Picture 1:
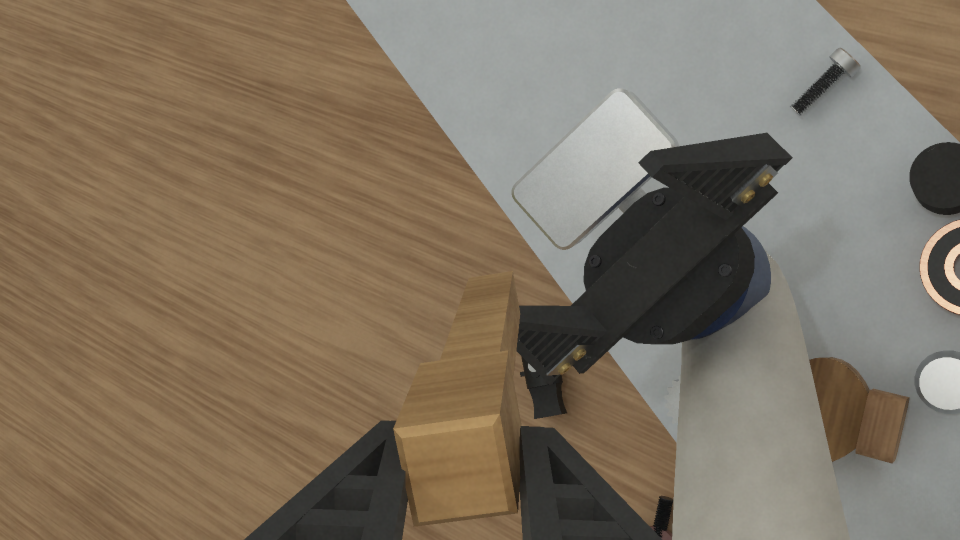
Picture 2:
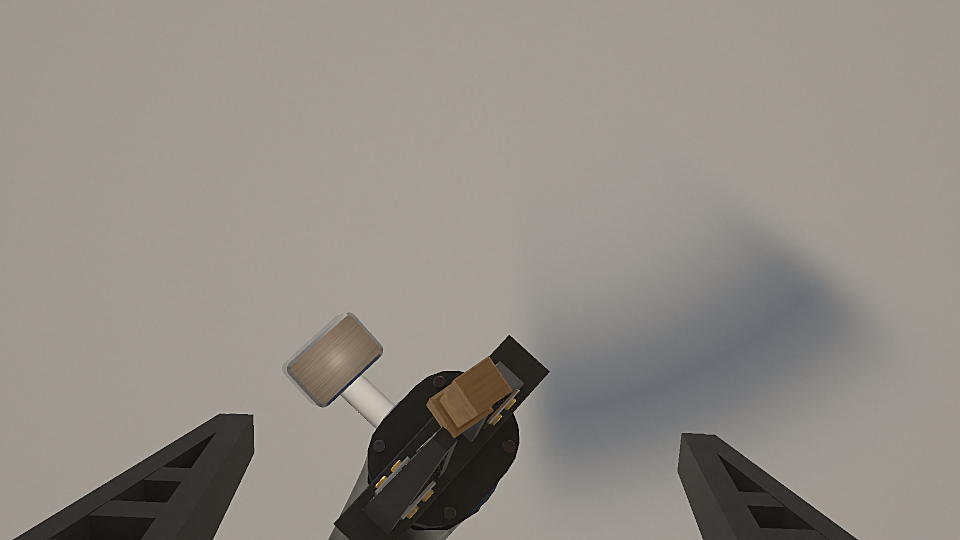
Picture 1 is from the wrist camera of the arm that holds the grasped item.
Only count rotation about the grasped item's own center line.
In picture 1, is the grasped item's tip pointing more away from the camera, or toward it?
Away

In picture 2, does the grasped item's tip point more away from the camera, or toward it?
Toward

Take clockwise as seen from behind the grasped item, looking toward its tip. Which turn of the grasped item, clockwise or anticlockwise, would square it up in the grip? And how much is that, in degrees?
Clockwise, 13°
